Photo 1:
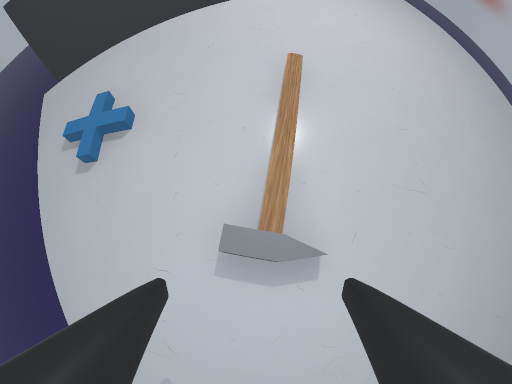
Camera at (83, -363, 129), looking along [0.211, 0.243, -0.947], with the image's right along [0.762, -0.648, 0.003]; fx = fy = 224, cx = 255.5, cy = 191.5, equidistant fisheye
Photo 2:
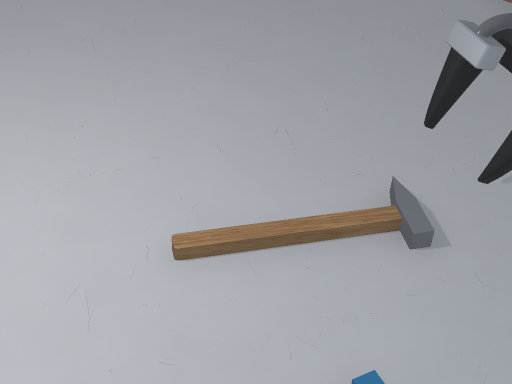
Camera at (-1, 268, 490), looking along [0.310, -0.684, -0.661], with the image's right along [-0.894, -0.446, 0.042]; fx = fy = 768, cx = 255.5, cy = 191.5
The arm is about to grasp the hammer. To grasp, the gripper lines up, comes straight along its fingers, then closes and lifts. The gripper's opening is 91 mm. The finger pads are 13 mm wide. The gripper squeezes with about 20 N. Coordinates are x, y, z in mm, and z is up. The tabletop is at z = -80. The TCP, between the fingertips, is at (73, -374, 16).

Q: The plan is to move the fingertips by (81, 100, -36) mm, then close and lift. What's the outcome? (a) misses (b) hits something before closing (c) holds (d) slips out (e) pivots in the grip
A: a
